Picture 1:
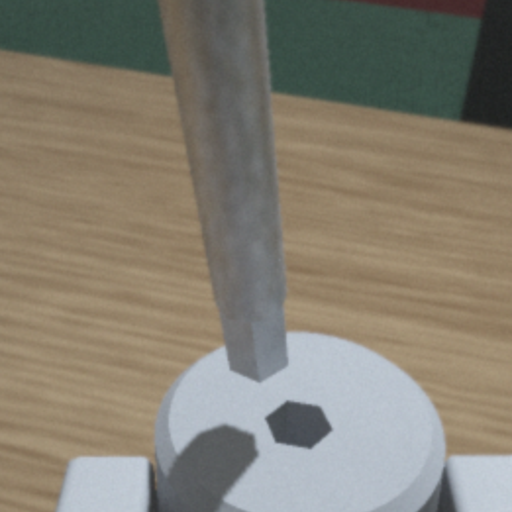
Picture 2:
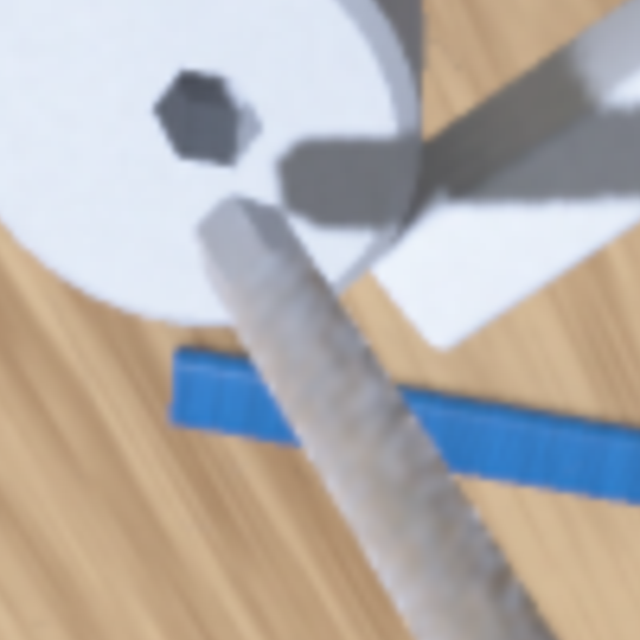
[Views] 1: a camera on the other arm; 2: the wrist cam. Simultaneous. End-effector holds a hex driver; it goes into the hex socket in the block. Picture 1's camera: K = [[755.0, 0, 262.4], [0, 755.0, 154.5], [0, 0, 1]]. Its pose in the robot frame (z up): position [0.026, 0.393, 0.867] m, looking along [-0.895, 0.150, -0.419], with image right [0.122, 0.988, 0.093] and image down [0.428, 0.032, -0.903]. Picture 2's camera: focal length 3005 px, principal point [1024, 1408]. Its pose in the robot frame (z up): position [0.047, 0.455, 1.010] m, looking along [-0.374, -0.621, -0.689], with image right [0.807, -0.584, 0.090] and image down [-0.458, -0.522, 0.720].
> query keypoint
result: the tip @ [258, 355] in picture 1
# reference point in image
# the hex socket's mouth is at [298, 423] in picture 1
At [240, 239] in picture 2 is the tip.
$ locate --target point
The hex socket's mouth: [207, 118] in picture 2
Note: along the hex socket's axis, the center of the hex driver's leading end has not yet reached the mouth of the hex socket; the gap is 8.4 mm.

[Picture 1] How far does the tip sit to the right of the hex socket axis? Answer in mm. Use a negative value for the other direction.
-4.2

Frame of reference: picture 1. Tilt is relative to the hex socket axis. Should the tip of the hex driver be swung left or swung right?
It should be swung left.

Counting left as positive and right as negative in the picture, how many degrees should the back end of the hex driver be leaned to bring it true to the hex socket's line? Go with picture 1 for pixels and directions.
-4°

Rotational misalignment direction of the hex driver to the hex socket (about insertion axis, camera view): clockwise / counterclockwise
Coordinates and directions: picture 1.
clockwise

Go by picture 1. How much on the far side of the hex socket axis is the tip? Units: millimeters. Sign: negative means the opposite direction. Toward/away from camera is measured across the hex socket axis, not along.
0.0

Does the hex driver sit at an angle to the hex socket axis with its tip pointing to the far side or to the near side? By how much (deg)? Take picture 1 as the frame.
18 deg to the far side

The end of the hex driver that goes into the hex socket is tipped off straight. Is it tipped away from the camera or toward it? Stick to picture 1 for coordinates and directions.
away
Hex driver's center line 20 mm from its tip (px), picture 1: [239, 214]
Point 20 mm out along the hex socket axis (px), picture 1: [307, 255]
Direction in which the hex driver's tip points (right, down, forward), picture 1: [0.07, 0.74, 0.67]
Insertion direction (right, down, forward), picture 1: [-0.02, 0.91, 0.40]
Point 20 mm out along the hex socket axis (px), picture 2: [186, 281]
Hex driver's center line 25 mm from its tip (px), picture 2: [347, 412]
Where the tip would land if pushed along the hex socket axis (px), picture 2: [247, 173]
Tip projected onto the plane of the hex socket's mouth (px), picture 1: [257, 421]

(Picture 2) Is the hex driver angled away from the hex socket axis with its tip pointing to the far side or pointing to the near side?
Far side

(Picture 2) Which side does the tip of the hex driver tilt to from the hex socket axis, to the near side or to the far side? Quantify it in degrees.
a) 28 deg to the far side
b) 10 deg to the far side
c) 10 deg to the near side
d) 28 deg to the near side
b
